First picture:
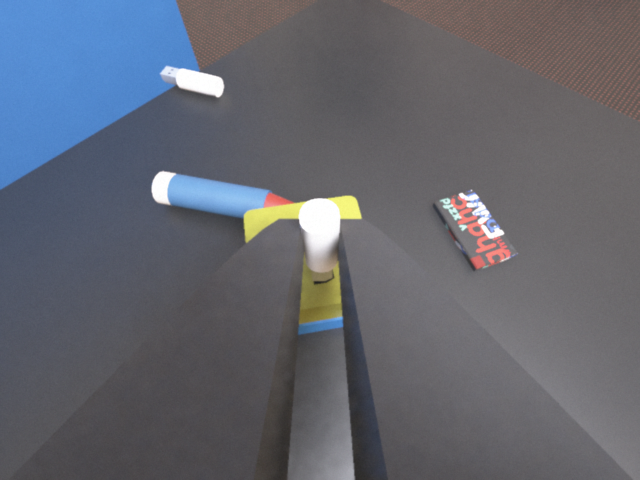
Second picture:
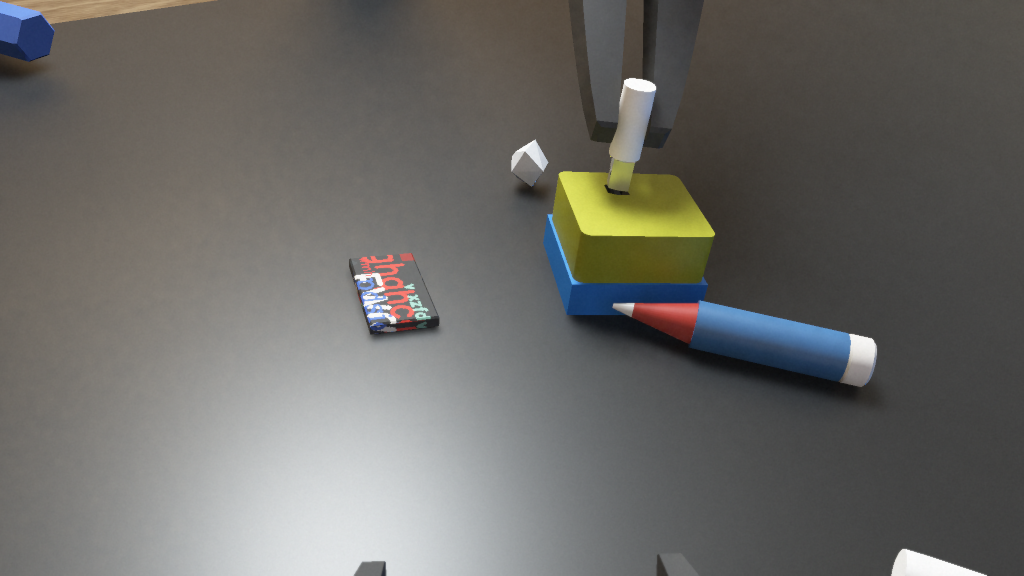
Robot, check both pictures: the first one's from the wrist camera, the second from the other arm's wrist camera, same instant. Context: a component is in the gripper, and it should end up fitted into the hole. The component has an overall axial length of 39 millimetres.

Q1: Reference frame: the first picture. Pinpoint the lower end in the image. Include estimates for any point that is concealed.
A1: x=322, y=271
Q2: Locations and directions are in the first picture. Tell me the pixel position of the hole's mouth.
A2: x=322, y=272
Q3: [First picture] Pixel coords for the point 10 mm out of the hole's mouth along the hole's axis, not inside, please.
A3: x=322, y=261
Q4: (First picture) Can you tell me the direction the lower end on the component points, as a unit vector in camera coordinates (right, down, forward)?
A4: [0.03, 0.47, 0.88]
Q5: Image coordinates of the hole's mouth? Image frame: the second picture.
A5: x=616, y=189
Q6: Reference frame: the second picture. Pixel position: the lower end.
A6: x=617, y=185
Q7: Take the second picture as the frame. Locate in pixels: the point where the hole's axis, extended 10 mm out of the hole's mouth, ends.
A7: x=621, y=164
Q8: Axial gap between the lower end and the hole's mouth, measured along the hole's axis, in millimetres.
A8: 1.3 mm
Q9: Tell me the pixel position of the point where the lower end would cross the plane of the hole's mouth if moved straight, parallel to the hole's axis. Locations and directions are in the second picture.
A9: x=616, y=189
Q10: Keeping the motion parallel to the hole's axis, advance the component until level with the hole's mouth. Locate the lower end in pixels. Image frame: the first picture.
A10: x=322, y=272
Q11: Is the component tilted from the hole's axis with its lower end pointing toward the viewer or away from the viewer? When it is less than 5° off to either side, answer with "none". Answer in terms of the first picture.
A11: none
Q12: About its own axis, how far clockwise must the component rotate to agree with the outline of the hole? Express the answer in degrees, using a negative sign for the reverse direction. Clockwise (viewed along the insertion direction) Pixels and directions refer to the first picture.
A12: -10
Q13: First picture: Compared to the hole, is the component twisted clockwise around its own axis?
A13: yes
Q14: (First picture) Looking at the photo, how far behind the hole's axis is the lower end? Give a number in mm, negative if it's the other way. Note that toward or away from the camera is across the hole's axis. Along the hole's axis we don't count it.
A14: -0.1
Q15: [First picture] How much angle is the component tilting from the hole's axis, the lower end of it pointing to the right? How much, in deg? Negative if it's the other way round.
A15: 1
